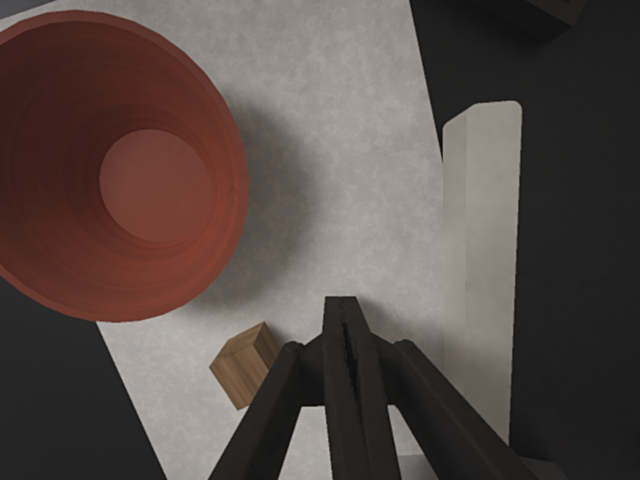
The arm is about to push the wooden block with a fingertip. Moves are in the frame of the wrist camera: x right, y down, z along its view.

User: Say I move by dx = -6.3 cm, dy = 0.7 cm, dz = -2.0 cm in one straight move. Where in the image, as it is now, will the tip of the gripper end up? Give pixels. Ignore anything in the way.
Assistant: (209, 343)

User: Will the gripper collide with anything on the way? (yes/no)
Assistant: yes
